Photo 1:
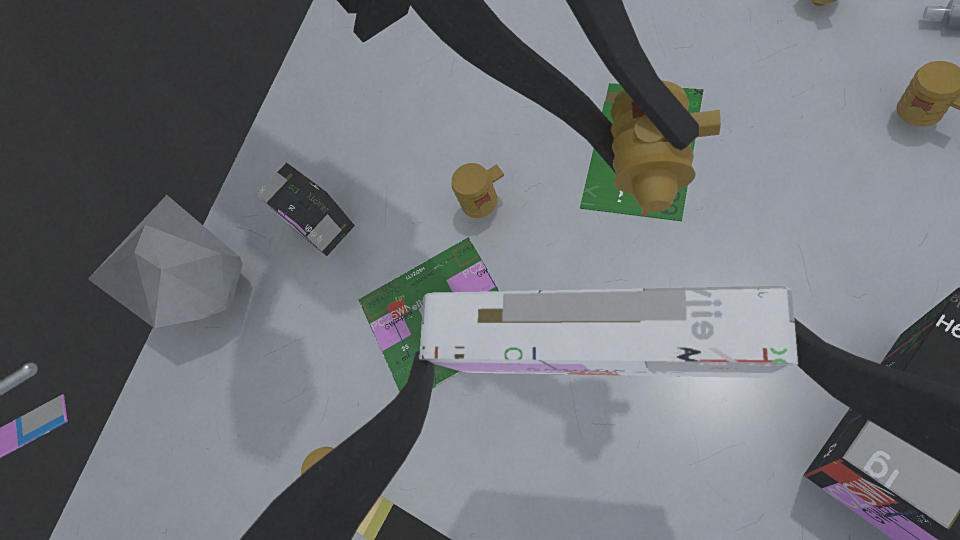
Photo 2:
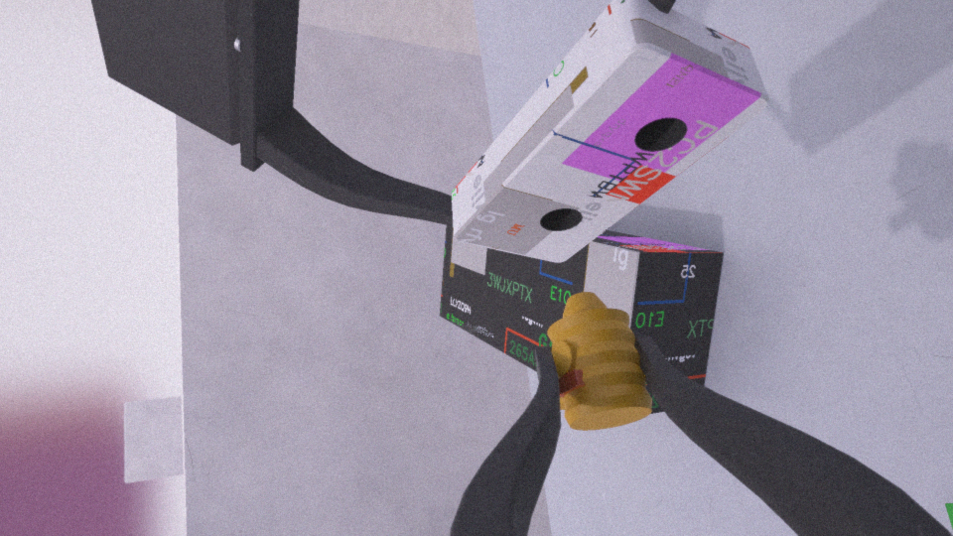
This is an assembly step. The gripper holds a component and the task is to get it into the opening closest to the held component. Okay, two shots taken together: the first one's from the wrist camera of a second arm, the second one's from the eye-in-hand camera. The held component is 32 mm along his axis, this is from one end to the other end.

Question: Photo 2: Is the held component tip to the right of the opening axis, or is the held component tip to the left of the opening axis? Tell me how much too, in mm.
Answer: 2 mm right
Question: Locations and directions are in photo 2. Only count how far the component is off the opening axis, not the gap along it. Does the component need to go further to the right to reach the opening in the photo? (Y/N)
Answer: N
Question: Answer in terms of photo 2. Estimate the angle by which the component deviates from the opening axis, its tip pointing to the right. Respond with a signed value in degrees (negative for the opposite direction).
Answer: -4
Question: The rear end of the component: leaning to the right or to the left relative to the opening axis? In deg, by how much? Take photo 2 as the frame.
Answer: 4° right
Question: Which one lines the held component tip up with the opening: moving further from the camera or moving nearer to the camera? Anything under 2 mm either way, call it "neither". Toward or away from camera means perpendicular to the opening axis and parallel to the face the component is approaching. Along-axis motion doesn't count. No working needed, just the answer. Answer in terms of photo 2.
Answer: further
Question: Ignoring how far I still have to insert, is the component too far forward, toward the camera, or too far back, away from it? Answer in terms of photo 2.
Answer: It's too far forward.
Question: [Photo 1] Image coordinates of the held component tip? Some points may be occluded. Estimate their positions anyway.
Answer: (655, 206)
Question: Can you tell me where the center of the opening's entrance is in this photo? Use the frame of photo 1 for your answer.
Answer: (676, 307)
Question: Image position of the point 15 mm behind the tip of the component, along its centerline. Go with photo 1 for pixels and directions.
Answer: (652, 155)
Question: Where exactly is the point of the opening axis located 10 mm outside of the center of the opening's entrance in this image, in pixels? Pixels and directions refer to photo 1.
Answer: (675, 269)
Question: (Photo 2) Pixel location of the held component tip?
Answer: (581, 298)
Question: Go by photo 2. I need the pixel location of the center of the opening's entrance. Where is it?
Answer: (561, 220)
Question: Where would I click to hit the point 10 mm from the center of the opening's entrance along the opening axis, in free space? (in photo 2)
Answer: (565, 250)
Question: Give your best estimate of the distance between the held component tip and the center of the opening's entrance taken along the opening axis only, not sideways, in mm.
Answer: 27
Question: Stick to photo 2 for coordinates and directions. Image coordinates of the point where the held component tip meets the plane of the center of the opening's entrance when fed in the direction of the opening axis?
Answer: (567, 211)
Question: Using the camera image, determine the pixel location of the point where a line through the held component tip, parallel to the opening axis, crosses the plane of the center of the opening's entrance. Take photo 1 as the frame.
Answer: (658, 306)
